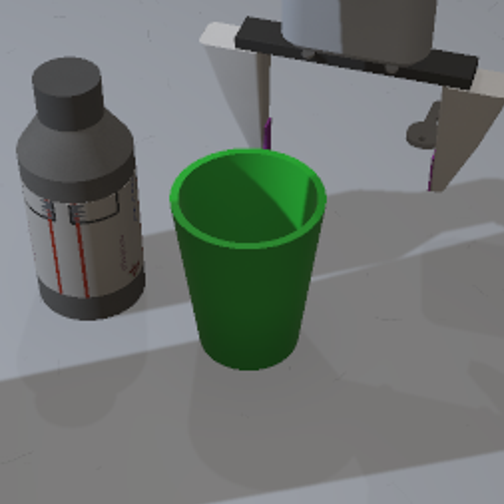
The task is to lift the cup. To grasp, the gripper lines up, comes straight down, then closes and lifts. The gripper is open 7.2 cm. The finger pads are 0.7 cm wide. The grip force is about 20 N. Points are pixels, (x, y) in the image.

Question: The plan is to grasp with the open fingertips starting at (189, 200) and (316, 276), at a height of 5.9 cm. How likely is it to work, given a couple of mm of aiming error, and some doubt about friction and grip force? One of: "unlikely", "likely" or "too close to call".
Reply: likely
